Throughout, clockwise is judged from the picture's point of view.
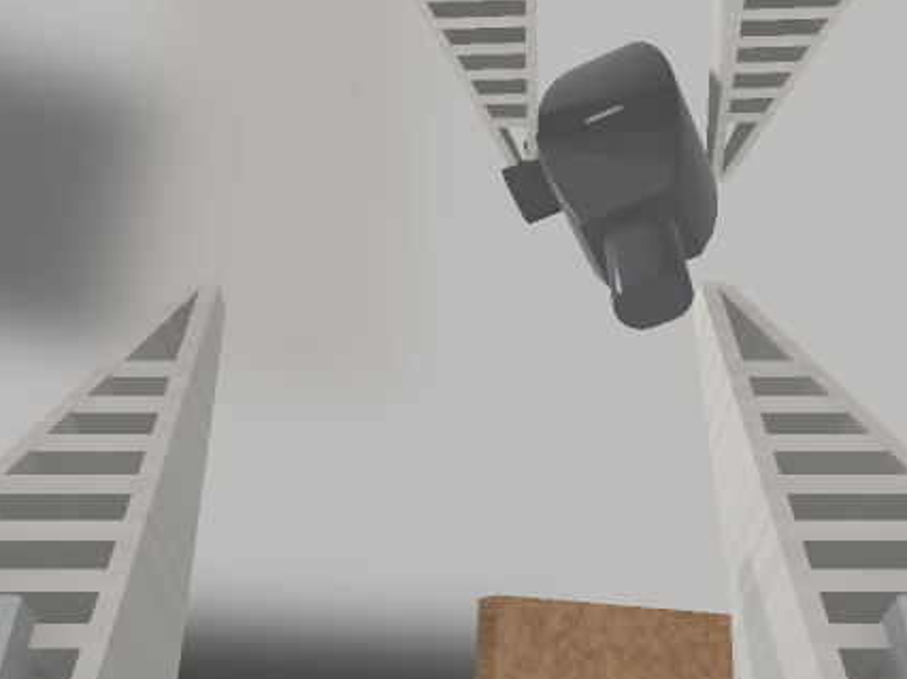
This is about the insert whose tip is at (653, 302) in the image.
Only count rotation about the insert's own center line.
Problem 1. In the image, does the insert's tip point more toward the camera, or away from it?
toward
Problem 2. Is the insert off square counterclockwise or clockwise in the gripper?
counterclockwise
